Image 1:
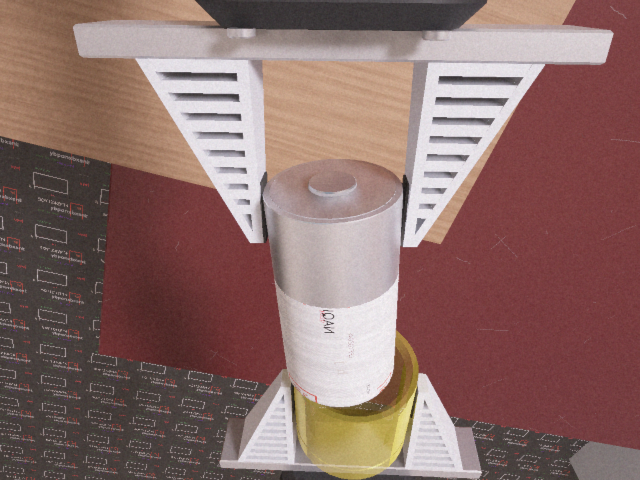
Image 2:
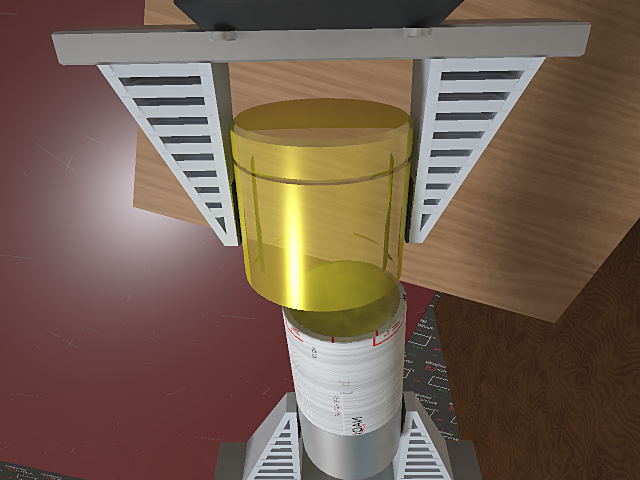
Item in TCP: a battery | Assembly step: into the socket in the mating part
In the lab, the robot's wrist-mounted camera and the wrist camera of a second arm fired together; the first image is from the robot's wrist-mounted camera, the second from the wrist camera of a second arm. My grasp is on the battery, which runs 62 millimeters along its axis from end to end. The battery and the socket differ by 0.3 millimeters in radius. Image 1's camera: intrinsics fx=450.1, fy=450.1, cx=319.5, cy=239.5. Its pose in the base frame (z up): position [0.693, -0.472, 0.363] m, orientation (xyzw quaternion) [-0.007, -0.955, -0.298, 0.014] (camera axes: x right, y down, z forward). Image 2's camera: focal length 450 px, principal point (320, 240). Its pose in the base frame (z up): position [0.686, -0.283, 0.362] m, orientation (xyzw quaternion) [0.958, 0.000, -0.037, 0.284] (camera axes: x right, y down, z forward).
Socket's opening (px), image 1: (355, 363)
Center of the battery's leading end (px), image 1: (339, 361)
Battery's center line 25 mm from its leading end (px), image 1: (337, 301)
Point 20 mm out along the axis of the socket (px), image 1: (358, 323)
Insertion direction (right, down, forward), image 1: [0.00, 0.78, 0.63]
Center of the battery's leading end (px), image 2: (343, 295)
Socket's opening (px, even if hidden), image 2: (323, 264)
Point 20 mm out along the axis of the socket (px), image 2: (324, 323)
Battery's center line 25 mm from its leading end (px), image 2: (347, 360)
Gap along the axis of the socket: 7.0 mm
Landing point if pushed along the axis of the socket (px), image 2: (343, 273)
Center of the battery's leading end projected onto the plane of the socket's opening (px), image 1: (339, 375)
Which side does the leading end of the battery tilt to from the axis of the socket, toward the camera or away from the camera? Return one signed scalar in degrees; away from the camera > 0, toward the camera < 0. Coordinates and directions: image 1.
-5
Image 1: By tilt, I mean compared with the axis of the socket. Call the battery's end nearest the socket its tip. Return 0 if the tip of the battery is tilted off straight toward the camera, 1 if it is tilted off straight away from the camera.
0
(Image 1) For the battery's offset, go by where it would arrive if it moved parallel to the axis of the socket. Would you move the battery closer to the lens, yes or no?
No
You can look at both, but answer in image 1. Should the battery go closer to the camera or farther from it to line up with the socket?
Farther
